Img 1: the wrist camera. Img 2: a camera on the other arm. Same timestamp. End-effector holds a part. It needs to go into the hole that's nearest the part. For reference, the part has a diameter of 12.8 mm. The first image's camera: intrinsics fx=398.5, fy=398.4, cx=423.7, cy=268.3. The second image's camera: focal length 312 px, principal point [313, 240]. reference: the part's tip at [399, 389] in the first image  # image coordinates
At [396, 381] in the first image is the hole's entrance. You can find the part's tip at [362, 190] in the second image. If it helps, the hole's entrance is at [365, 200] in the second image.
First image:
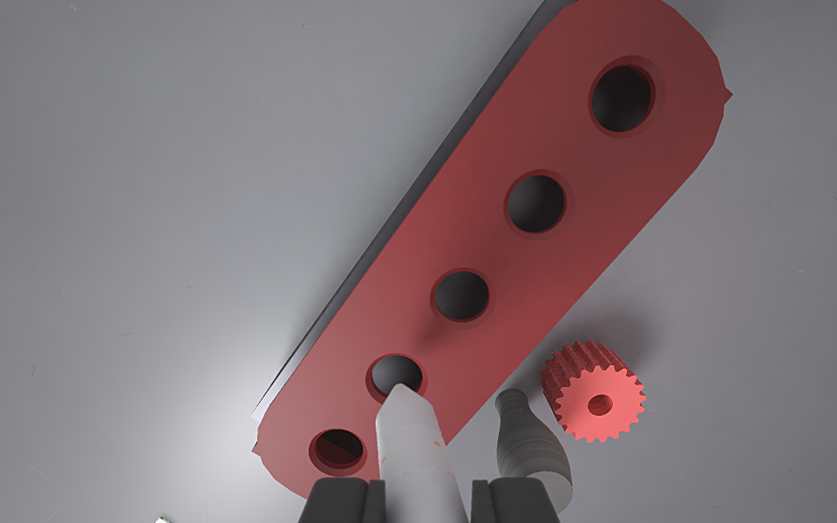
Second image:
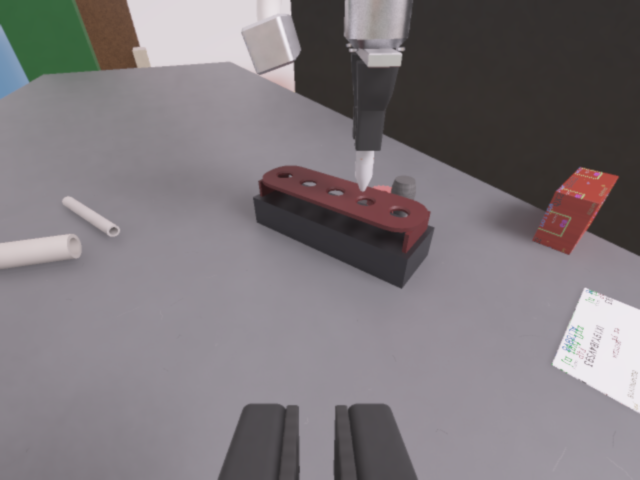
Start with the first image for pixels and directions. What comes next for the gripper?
Tilt the part's tail end 10° left, pivoting on its tip. Shift the part 0.10 cm left and 0.29 cm farther from the camera. Then guide it straight in.
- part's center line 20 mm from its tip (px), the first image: [411, 449]
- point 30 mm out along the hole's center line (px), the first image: [386, 469]
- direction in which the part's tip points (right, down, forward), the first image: [-0.17, -0.29, 0.94]
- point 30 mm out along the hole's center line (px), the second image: [368, 163]
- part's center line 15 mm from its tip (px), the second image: [363, 171]
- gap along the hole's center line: 0.79 cm
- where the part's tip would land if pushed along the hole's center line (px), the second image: [361, 199]
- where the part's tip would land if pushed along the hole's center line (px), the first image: [401, 371]
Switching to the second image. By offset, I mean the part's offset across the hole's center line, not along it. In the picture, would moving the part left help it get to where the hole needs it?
No
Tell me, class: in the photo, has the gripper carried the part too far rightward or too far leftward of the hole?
It has carried it too far leftward.
